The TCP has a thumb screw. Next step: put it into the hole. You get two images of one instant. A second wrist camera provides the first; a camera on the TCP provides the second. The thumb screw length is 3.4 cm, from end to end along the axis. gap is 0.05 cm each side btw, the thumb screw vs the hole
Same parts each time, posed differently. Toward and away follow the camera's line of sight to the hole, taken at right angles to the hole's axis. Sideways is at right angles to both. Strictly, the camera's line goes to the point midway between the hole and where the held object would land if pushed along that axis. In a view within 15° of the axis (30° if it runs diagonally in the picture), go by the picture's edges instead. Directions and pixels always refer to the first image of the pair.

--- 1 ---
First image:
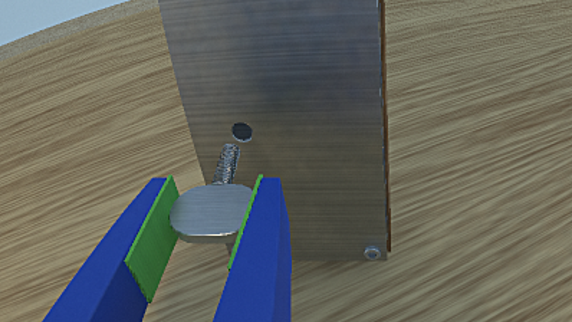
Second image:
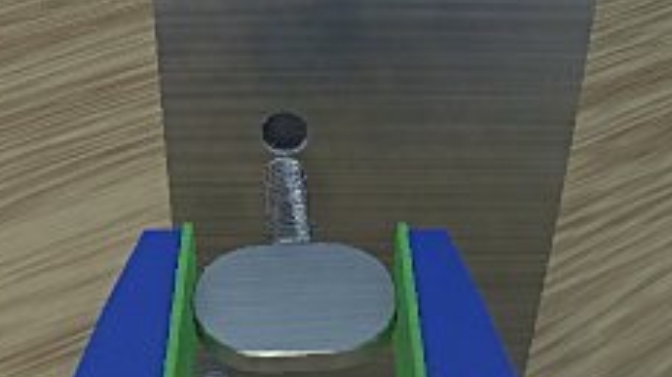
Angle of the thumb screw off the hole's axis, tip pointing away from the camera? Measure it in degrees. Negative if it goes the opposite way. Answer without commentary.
-5
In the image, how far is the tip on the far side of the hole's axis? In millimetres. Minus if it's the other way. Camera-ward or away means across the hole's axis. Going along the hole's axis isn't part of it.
-1.1
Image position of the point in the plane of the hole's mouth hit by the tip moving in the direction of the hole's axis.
(241, 128)
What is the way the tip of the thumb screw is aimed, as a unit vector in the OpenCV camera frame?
[-0.06, -0.71, 0.70]

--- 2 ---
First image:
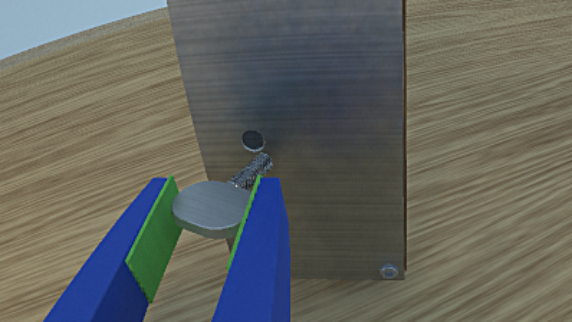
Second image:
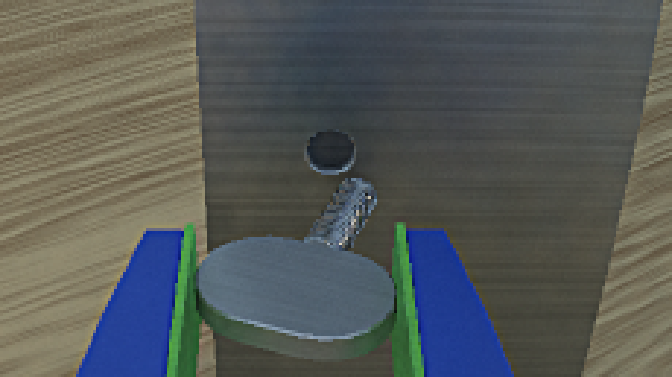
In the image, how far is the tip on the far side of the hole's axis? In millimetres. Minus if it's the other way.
2.4
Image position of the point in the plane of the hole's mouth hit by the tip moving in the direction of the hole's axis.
(267, 154)
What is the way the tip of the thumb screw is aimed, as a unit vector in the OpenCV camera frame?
[0.36, -0.53, 0.77]

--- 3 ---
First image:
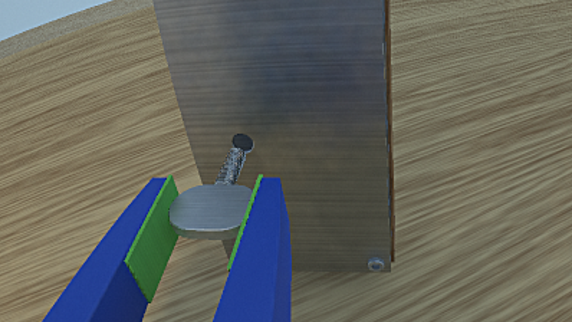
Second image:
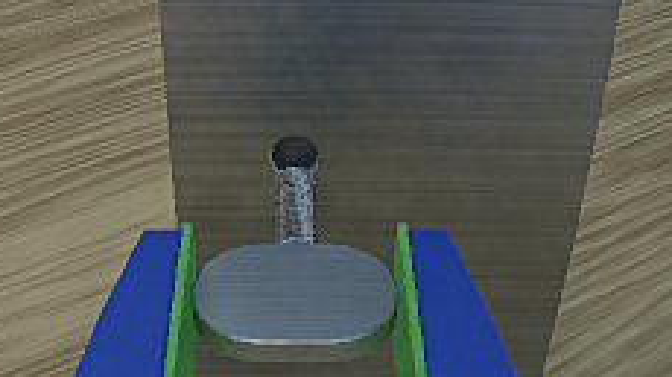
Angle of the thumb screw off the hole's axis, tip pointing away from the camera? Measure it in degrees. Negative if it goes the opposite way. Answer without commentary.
0
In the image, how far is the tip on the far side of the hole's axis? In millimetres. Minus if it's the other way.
0.0
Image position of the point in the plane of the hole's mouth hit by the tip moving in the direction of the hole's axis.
(242, 143)
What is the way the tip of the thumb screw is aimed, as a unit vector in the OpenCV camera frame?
[0.00, -0.63, 0.77]

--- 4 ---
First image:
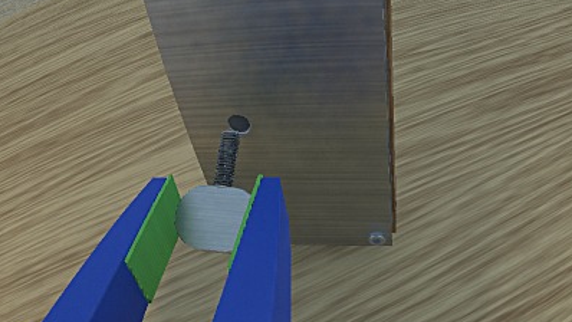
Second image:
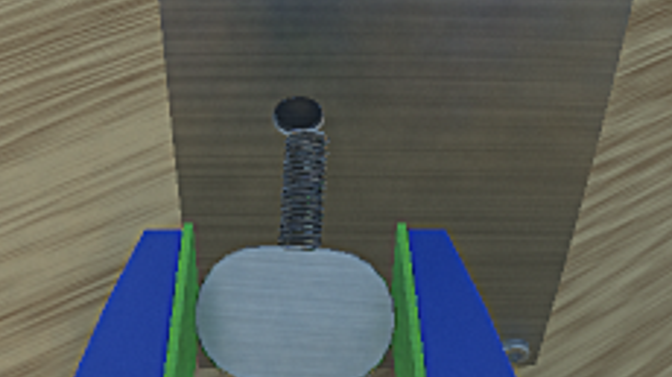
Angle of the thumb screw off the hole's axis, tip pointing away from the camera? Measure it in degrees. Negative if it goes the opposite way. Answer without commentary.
-27
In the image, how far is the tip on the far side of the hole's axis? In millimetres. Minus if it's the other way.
-4.2
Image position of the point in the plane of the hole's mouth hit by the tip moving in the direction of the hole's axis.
(239, 113)
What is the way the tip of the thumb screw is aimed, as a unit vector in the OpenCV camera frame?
[0.07, -0.96, 0.26]

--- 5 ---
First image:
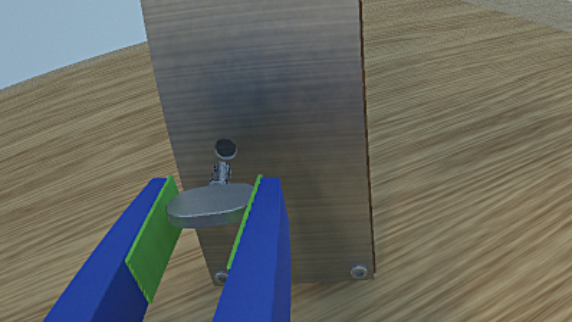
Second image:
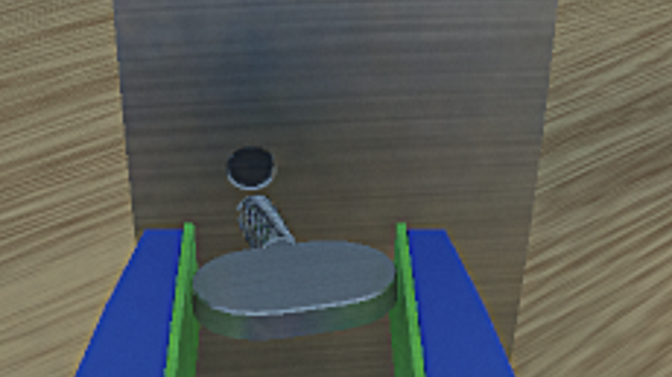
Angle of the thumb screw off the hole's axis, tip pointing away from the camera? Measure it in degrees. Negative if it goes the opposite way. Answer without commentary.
12
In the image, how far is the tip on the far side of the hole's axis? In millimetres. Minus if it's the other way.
2.8
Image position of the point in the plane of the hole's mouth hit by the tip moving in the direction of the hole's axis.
(227, 157)
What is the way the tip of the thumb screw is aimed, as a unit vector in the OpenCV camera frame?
[-0.23, -0.39, 0.89]

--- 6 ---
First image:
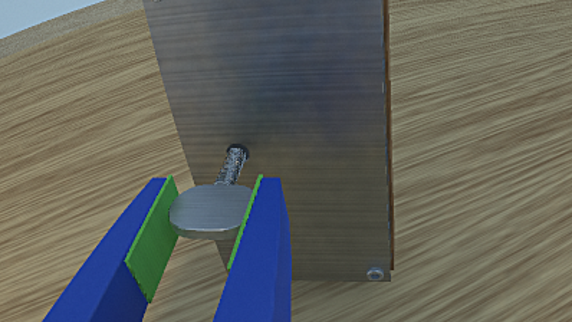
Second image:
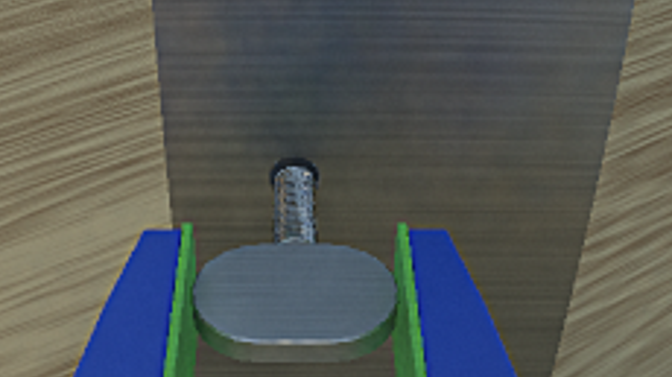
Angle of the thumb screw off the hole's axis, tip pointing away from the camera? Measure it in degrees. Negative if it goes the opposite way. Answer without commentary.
0
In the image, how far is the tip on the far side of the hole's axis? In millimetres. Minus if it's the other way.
-0.1
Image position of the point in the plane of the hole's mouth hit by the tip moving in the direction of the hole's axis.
(238, 153)
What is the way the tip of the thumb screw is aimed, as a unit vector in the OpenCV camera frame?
[0.00, -0.63, 0.77]
